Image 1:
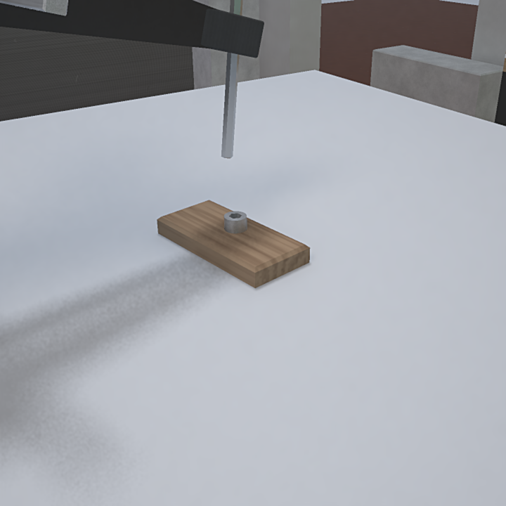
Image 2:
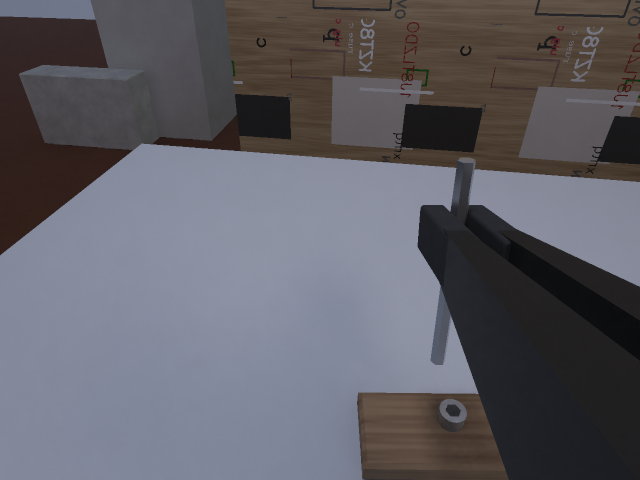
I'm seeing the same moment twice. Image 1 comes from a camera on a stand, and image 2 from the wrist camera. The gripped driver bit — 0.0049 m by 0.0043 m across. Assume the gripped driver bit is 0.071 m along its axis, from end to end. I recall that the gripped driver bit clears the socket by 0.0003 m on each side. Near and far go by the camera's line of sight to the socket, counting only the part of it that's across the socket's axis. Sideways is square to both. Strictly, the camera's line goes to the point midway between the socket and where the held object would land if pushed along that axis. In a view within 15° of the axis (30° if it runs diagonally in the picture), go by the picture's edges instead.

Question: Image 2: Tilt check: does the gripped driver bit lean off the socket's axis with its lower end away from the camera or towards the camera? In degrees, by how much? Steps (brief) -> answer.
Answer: If it were straight, the gripped driver bit would be seen about 41° from end-on
It's seen about 48° from end-on
Its rear end leans 48 - 41 = 7° away from the camera, so its lower end points towards the camera
So: towards, 7 deg
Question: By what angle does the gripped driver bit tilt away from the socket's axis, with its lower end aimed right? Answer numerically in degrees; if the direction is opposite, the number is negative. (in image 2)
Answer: 4
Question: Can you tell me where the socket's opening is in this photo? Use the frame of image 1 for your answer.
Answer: (235, 215)
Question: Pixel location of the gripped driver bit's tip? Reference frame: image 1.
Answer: (226, 157)
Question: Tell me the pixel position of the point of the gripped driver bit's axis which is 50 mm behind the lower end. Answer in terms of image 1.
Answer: (234, 31)
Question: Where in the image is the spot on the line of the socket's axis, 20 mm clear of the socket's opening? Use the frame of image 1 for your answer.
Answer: (234, 171)
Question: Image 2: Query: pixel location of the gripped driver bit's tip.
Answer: (437, 361)
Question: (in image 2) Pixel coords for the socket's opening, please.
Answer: (453, 410)
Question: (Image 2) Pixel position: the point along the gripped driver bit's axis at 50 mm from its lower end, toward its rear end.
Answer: (456, 229)
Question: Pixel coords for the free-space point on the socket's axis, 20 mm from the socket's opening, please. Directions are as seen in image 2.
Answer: (463, 375)
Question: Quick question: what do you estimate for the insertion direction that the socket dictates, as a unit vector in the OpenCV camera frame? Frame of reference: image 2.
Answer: [0.00, 0.82, 0.57]
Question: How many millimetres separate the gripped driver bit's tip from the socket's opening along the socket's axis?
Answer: 23.0 mm
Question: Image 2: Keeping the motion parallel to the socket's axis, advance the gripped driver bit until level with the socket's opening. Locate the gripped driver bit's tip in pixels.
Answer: (427, 401)
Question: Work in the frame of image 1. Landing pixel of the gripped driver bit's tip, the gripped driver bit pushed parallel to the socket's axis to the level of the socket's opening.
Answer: (228, 207)
